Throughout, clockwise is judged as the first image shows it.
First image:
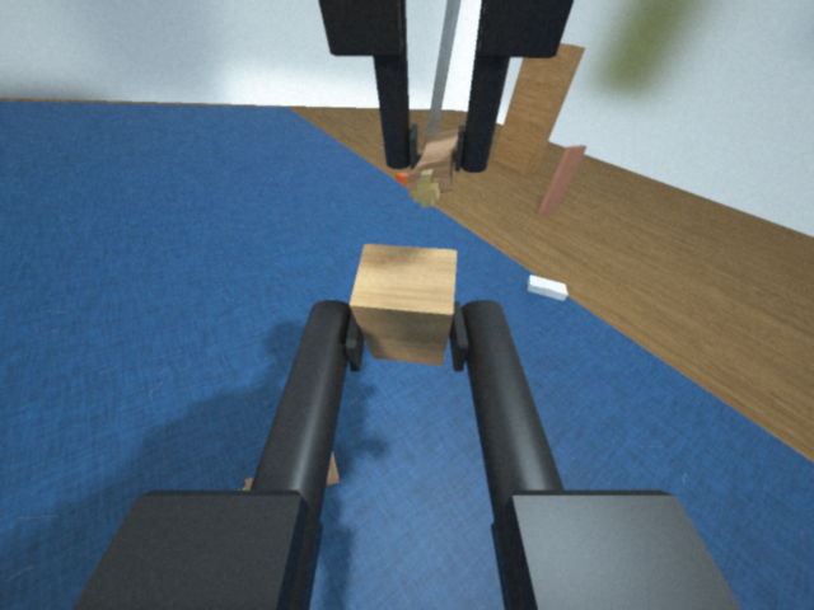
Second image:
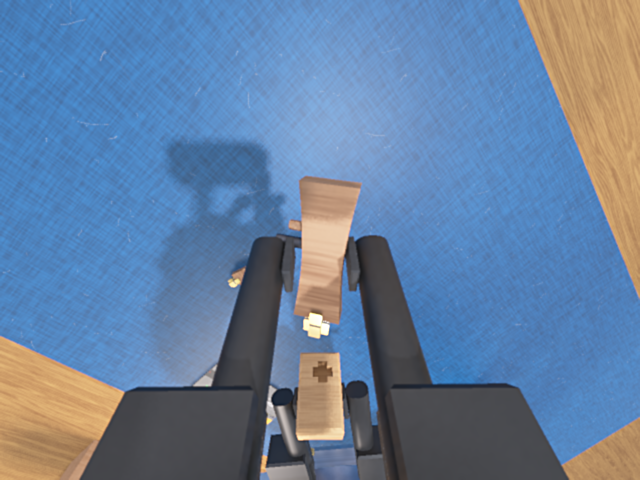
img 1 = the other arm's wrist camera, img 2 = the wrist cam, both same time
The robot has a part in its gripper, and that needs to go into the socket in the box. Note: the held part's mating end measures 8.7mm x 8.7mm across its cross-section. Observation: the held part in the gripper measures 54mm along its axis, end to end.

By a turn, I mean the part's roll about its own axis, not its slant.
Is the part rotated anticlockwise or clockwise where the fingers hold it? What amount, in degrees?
13° anticlockwise
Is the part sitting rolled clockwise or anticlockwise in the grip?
Anticlockwise
